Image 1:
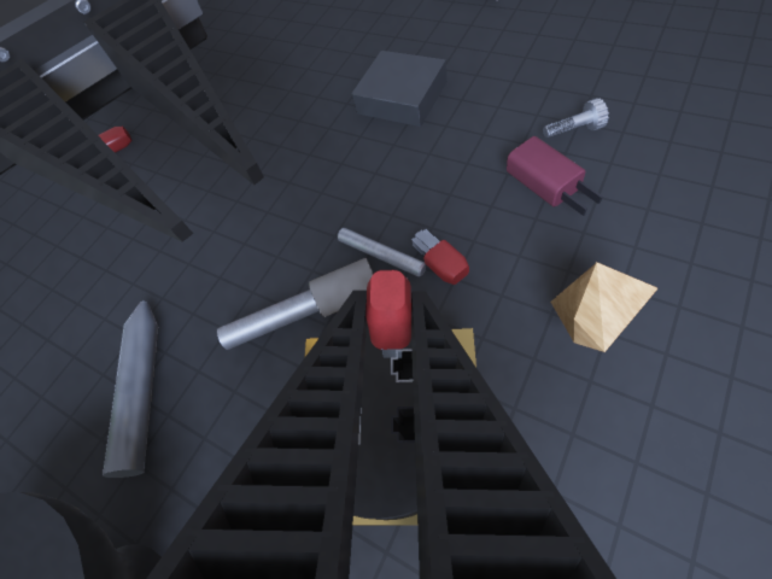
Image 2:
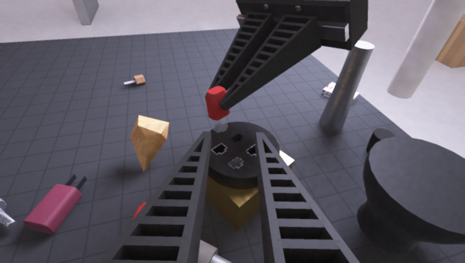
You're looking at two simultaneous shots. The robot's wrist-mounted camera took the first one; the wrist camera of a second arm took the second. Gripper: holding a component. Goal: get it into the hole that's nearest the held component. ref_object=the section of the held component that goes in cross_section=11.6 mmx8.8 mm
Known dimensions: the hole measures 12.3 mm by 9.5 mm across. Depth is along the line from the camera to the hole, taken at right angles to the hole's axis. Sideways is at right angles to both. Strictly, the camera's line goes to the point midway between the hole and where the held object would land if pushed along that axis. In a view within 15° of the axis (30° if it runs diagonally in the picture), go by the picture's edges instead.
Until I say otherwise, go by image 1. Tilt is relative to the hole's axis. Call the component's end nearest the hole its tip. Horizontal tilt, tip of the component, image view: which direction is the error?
Left
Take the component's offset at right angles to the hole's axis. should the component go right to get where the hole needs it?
yes
